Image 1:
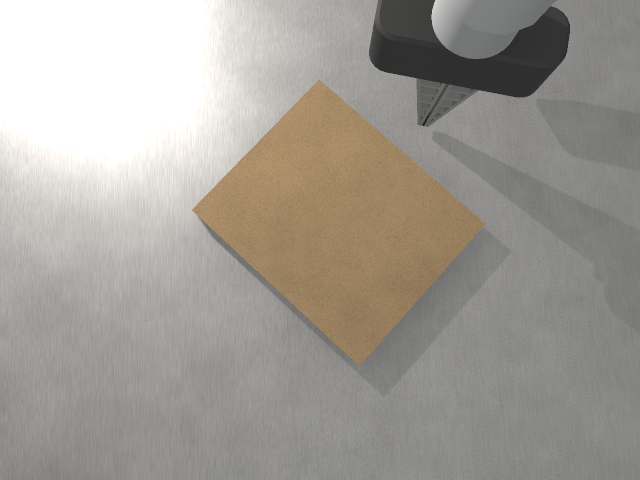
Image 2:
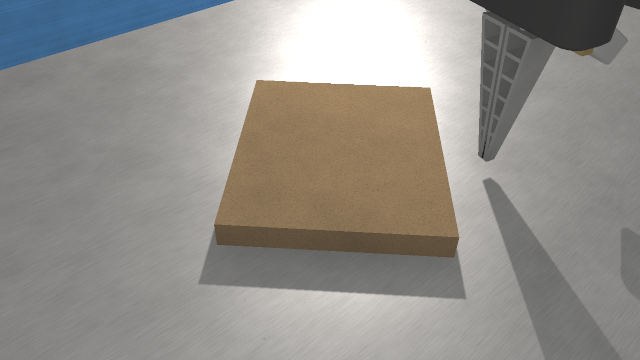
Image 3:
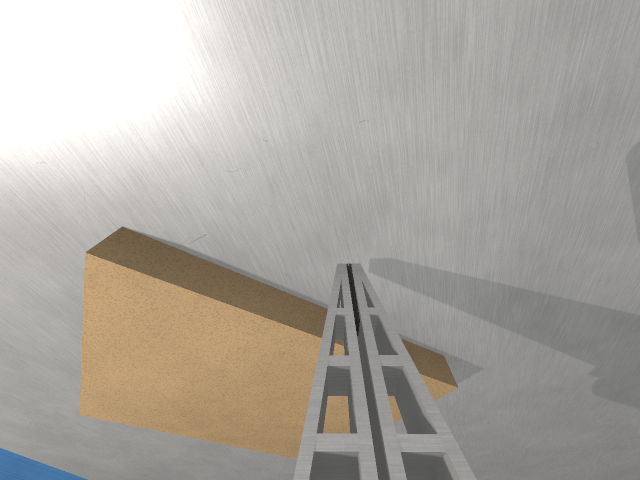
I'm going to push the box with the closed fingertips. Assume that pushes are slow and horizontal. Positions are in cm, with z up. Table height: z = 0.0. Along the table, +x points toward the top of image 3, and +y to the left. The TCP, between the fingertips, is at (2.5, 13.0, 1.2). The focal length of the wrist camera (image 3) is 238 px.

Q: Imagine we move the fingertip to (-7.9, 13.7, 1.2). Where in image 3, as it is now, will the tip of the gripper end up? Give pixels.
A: (329, 387)

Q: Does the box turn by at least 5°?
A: Yes.
